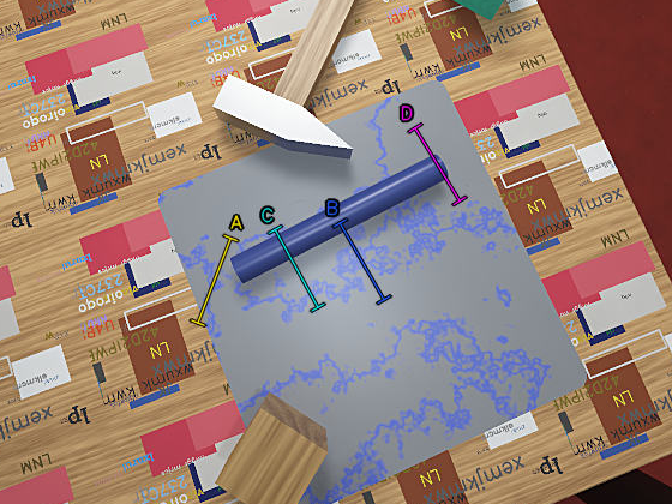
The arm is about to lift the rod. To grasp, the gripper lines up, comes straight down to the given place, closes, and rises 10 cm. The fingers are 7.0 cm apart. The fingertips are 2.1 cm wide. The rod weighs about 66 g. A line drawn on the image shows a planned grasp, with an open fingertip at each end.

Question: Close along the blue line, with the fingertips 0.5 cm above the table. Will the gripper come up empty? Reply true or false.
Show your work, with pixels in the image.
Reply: Open fingertips: (340, 223) and (383, 299)
Way in: a finger hits the rod at (327, 222).
Answer: true
